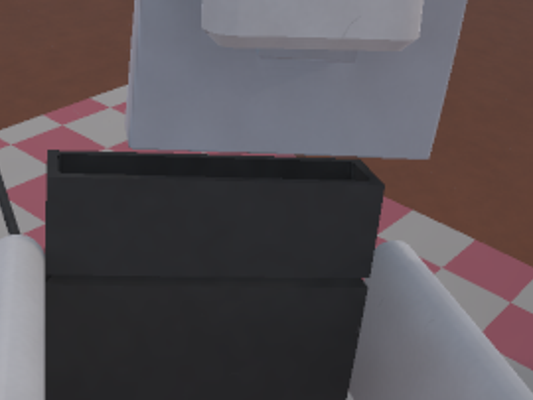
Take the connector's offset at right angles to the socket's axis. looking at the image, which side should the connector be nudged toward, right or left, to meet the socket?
left
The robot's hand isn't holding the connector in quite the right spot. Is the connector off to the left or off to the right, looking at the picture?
It's off to the right.
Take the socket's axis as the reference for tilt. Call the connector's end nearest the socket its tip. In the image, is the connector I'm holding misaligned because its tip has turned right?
No
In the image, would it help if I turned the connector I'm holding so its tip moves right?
Yes
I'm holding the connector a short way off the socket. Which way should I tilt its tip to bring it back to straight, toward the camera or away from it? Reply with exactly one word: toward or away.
toward
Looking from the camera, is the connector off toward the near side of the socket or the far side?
Far side
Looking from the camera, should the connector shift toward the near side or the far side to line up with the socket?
Near side
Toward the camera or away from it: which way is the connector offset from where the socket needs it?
Away
